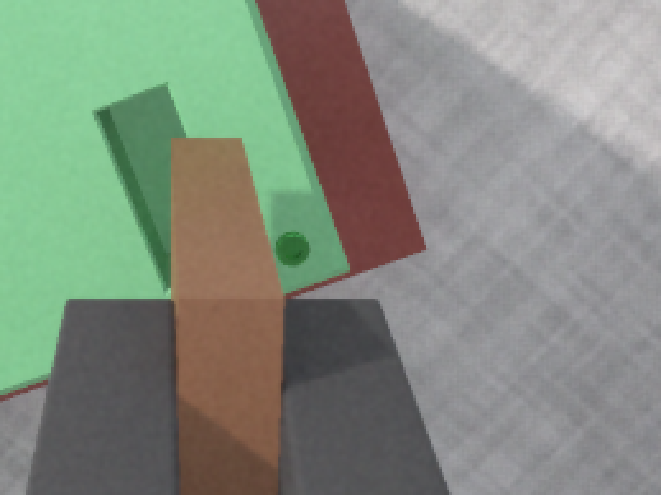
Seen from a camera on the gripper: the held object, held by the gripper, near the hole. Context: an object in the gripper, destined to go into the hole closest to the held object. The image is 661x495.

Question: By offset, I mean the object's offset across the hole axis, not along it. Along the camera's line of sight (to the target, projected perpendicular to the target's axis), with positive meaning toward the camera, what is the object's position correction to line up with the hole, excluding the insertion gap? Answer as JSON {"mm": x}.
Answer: {"mm": 4}
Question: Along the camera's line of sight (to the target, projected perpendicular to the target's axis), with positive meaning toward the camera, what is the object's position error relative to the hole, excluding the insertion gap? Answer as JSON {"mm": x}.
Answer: {"mm": -4}
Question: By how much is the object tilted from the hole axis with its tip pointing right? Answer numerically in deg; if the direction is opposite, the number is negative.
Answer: 0.2
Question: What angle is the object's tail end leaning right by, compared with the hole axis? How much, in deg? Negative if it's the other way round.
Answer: -0.2
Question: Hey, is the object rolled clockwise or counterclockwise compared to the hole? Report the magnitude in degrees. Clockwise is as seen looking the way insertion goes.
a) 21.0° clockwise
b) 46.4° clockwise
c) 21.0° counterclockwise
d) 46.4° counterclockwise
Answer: a
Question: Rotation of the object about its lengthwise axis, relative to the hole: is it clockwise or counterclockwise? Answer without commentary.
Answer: clockwise
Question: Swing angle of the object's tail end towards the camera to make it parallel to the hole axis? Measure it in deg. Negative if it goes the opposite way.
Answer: -0.7
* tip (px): x=205, y=234
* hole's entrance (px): x=167, y=191
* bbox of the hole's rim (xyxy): [96, 85, 236, 290]
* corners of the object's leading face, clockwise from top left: x=171, y=137, x=241, y=137, x=237, y=326, x=170, y=326
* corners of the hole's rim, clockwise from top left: x=96, y=112, x=167, y=85, x=236, y=266, x=167, y=290
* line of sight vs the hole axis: 15.0°
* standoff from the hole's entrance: 6 mm
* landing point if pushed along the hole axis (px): x=203, y=218
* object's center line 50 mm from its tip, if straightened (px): x=228, y=419
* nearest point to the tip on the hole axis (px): x=168, y=205
